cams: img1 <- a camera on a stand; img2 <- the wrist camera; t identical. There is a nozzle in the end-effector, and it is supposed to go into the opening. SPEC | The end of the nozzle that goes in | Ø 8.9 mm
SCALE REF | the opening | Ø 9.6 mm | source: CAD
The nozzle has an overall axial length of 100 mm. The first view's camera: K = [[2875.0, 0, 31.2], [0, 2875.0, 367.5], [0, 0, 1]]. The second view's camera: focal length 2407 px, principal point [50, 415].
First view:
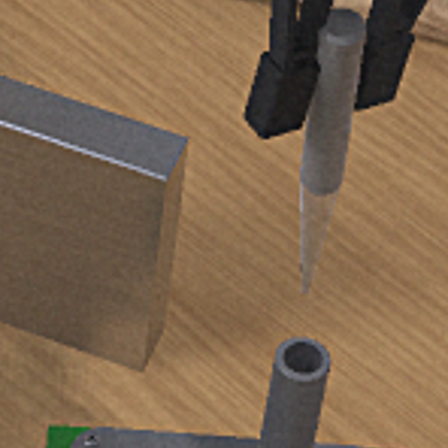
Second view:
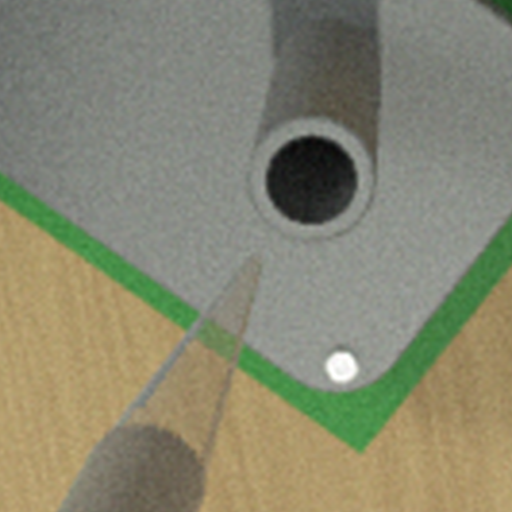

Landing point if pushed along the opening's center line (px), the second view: [269, 188]
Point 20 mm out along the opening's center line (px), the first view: [313, 304]
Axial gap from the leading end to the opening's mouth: 28 mm

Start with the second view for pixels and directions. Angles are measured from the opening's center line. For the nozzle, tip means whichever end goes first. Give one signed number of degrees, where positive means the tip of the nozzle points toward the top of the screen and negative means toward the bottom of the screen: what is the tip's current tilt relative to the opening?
5

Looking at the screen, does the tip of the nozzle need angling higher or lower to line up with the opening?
Lower
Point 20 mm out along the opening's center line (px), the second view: [303, 231]
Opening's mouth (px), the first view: [303, 357]
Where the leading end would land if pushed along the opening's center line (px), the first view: [290, 367]

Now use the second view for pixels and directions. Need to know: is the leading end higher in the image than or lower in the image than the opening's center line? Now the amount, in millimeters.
Lower, 1 mm
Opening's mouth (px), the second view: [311, 180]
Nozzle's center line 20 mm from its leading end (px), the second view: [211, 347]
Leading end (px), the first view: [305, 291]
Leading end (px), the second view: [253, 263]
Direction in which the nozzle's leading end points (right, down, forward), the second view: [0.25, -0.41, 0.88]

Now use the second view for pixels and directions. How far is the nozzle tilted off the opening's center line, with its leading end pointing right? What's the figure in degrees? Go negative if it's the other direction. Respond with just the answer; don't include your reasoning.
7

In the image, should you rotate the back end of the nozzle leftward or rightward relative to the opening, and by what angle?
Rightward, 7°
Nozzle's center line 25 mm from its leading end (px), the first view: [313, 231]
